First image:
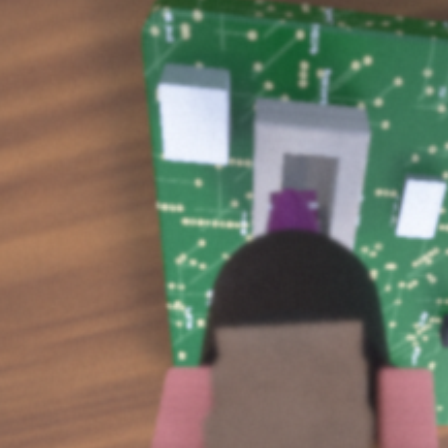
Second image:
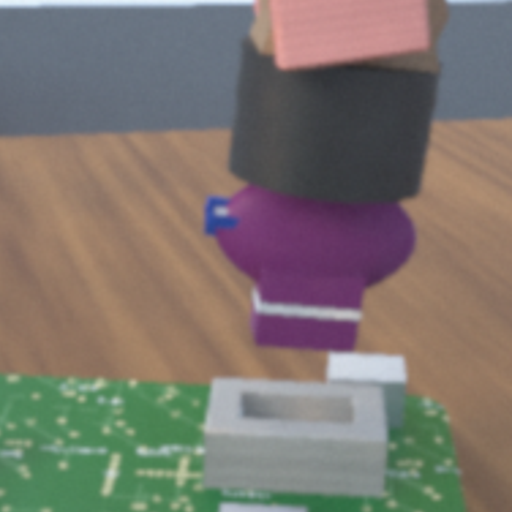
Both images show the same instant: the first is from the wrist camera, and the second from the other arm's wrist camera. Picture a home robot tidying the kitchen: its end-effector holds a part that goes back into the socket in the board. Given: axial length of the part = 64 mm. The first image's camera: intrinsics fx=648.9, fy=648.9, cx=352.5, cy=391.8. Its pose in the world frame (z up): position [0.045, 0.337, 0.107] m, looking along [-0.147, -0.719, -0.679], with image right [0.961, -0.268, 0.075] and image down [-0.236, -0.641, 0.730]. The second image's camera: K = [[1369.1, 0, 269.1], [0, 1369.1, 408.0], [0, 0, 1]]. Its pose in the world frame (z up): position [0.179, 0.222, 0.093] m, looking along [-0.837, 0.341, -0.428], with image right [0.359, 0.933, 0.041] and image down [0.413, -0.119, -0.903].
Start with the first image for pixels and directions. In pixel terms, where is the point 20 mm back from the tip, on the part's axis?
[296, 311]
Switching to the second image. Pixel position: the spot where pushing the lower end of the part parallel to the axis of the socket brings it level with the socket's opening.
[297, 400]
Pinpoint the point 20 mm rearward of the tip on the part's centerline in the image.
[322, 190]
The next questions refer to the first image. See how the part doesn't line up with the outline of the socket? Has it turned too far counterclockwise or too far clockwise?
counterclockwise
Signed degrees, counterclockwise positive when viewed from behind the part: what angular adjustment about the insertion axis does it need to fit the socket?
-8.0
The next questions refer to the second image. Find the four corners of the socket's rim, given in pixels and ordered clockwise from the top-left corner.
[242, 390], [353, 396], [354, 423], [238, 417]
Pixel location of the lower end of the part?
[301, 340]
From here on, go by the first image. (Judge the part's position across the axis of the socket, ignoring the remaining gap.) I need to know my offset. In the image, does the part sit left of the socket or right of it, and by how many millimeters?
Left of it, 1.7 mm
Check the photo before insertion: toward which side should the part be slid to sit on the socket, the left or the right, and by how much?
The right, 1.7 mm
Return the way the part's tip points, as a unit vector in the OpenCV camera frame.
[-0.06, -0.67, 0.74]
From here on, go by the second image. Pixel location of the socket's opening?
[297, 406]
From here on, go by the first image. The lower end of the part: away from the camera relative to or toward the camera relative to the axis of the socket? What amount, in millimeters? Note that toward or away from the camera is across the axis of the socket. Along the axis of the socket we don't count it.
Toward, 0.2 mm
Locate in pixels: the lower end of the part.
[296, 231]
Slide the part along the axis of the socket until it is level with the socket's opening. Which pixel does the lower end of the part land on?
[295, 199]
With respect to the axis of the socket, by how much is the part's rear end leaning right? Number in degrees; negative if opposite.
-0.7
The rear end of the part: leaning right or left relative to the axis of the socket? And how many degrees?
Left, 0.7°
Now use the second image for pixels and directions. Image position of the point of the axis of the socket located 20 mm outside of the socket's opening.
[305, 260]
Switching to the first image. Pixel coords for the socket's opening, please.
[307, 201]
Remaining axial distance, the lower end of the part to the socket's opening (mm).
8.5 mm
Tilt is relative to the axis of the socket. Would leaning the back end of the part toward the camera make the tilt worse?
Yes
